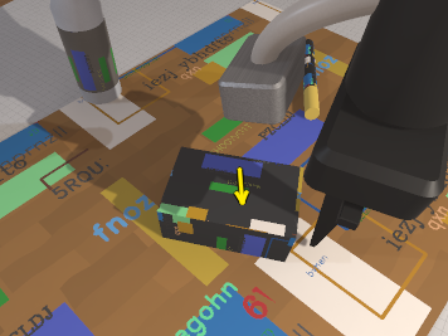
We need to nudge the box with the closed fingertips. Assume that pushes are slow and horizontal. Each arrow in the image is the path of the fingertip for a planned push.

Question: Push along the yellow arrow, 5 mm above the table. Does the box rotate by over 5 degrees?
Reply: Yes.
